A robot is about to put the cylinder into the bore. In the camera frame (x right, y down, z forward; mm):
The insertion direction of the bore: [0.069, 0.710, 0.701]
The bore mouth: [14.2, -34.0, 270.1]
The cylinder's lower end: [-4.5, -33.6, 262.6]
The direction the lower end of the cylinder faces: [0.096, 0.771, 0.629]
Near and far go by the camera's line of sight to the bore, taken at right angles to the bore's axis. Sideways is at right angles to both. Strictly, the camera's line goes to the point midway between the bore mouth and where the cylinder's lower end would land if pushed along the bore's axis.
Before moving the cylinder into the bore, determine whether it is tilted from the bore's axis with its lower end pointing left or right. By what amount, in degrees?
right, 1.4°
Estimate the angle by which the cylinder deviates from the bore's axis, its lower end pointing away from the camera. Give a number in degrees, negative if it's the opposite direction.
-5.5
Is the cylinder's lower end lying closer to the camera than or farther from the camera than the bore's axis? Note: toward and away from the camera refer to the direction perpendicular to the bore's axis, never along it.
closer
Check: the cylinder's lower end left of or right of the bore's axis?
left
